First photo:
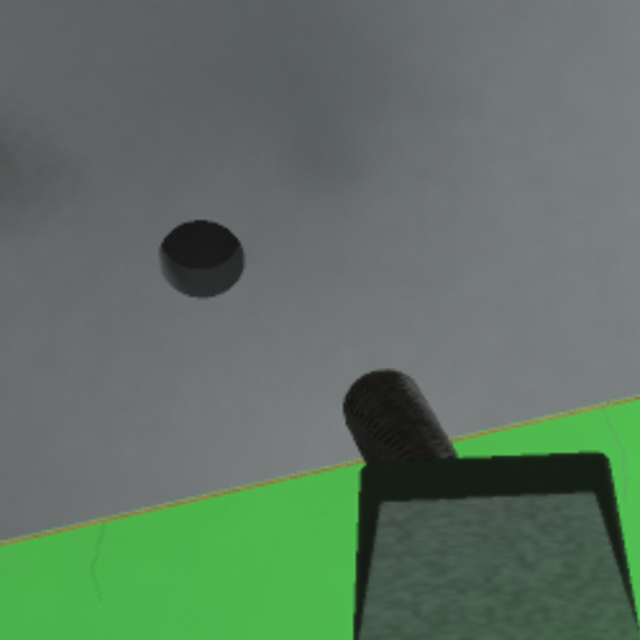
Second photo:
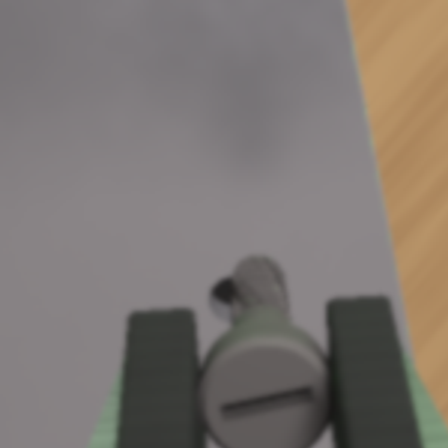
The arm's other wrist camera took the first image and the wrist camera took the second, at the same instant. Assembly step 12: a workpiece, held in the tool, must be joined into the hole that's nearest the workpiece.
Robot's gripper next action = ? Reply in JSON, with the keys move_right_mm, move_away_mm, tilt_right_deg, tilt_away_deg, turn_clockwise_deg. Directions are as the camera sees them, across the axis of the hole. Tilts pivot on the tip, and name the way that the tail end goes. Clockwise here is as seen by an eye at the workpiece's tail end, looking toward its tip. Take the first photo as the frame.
{"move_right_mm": -11.6, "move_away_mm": -3.8, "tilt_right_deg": -7, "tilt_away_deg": 0, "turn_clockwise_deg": 0}

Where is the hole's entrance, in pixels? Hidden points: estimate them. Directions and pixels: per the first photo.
(201, 259)

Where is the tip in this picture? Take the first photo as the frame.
(381, 404)

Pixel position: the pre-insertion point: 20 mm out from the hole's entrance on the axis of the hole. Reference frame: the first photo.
(210, 364)

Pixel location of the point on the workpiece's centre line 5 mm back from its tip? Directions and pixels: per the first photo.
(397, 433)

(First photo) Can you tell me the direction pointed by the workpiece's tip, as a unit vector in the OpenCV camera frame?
[-0.39, -0.46, 0.79]

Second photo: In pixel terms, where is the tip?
(258, 279)

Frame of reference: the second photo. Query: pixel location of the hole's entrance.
(234, 300)

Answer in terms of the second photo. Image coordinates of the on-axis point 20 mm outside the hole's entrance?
(236, 367)

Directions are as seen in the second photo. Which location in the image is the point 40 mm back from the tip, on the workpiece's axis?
(267, 401)

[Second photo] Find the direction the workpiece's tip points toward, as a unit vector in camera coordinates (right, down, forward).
[-0.16, -0.27, 0.95]

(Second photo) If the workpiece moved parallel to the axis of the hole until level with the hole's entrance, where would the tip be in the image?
(253, 211)

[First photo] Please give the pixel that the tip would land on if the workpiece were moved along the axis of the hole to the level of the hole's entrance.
(353, 284)

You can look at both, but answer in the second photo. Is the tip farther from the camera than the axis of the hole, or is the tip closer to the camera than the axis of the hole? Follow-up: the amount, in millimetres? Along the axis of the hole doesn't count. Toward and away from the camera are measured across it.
Closer, 12 mm

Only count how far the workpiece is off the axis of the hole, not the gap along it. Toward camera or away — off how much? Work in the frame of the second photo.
12 mm toward the camera.
